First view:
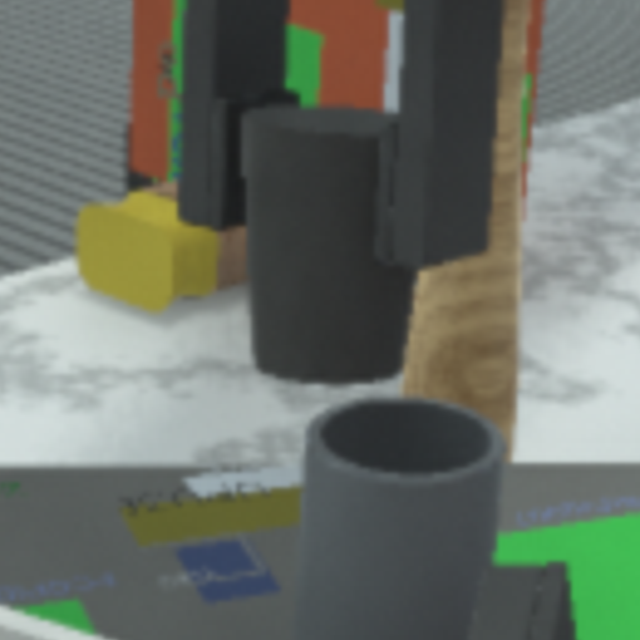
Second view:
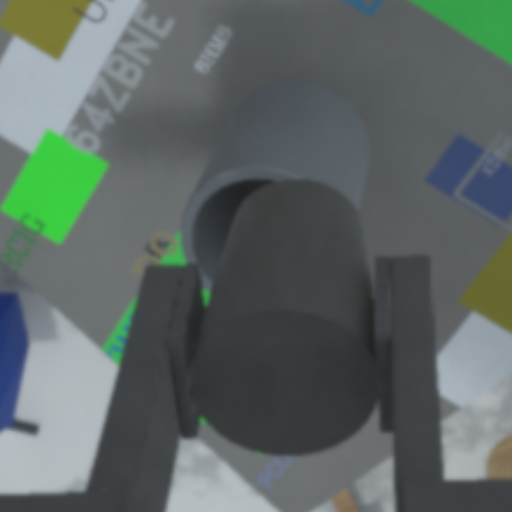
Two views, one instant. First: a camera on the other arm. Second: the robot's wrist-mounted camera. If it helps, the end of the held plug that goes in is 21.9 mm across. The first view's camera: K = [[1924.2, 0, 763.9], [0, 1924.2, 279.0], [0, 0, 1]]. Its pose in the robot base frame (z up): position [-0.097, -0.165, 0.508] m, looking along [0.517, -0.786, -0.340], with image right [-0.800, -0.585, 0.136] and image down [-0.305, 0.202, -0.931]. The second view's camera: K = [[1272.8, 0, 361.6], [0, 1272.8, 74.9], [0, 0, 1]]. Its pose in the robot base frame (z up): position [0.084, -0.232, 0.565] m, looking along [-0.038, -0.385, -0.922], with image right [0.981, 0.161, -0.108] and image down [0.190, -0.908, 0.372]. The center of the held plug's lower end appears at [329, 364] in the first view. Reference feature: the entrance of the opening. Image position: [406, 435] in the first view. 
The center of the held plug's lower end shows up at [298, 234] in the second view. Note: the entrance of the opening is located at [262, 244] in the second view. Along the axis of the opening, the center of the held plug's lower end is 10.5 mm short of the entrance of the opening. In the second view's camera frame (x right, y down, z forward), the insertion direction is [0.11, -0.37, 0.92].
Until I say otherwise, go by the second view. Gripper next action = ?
Tilt the held plug's rear end 7 deg to the left and 4 deg nearer to the camera, pivoting on its leading end. Shift the held plug 4.6 mm to the left and 9.7 mm further from the camera. Then guide it straight in.
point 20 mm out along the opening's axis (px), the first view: [418, 295]
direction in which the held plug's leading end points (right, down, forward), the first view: [-0.09, 0.97, 0.21]
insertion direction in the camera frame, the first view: [-0.14, 0.93, 0.34]
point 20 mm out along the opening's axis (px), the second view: [237, 314]
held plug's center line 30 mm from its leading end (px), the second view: [285, 375]
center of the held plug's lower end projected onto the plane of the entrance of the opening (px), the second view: [309, 201]
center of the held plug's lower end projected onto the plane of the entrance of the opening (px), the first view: [324, 438]
